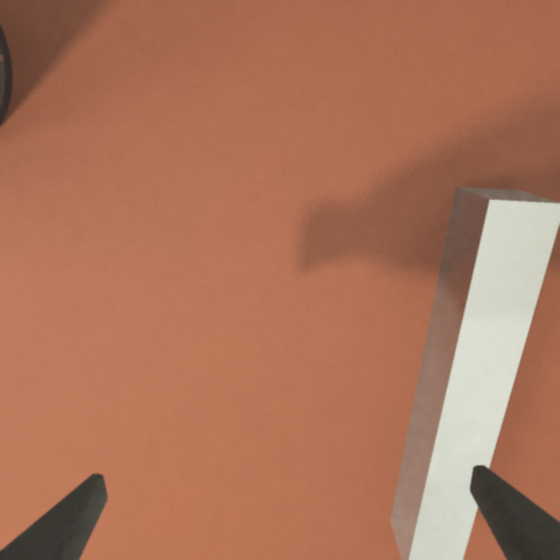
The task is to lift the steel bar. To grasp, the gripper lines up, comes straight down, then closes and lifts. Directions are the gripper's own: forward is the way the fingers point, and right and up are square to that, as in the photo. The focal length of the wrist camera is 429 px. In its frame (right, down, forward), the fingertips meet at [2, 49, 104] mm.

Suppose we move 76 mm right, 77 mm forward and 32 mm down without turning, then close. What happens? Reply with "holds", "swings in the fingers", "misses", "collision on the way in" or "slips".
holds

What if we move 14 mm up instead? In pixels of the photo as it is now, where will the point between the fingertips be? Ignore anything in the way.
[286, 436]

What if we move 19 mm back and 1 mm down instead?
[289, 556]

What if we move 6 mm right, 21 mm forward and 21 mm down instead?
[308, 478]

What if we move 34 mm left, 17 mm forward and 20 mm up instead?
[158, 376]

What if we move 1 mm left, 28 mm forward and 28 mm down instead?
[286, 480]

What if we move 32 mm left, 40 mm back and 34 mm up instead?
[40, 528]

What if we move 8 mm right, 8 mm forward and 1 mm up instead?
[317, 455]
